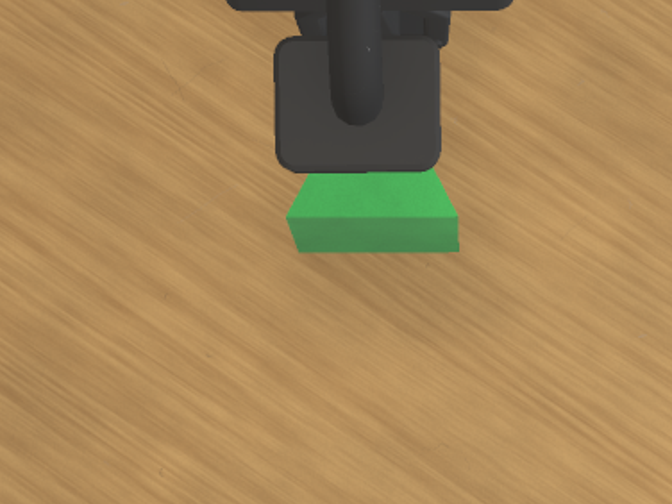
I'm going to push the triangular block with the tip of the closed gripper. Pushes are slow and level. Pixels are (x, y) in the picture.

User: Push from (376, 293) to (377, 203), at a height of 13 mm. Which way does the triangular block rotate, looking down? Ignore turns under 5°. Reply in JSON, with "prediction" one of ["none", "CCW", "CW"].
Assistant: {"prediction": "none"}
